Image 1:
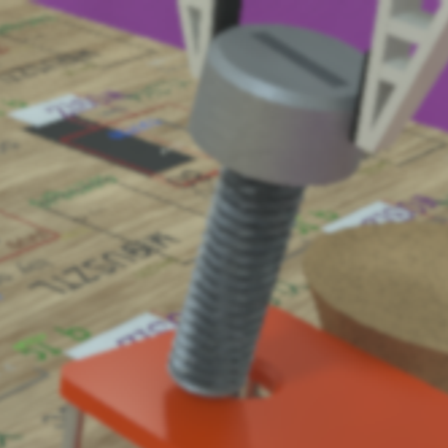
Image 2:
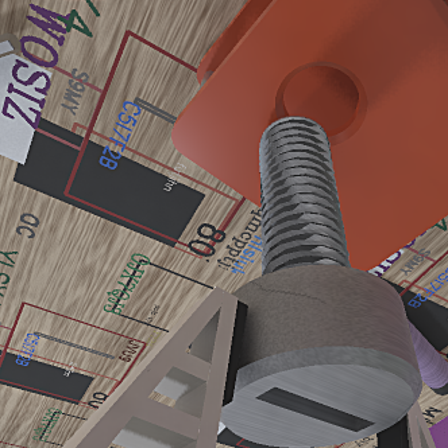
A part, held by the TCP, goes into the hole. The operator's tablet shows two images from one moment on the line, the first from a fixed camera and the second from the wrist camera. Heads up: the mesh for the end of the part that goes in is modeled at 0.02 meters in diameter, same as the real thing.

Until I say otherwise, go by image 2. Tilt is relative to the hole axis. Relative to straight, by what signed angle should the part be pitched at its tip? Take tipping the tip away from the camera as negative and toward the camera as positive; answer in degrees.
-6°
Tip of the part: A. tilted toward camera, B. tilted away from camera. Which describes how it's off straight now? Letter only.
A
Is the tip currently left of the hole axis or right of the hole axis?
left
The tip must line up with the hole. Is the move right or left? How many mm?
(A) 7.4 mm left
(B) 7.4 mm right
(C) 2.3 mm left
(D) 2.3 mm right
B
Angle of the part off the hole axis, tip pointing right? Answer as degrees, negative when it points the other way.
-5
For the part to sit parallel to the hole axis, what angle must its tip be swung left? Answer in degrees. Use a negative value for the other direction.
-5
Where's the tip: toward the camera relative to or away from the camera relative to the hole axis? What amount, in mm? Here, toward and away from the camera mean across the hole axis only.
9.8 mm away
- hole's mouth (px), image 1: (234, 374)
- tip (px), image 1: (205, 375)
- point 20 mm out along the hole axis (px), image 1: (249, 299)
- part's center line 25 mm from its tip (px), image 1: (231, 286)
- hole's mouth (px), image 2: (321, 106)
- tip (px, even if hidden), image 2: (294, 143)
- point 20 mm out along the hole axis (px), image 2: (322, 144)
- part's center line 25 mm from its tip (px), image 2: (300, 204)
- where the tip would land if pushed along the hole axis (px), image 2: (294, 137)
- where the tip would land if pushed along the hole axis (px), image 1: (202, 387)
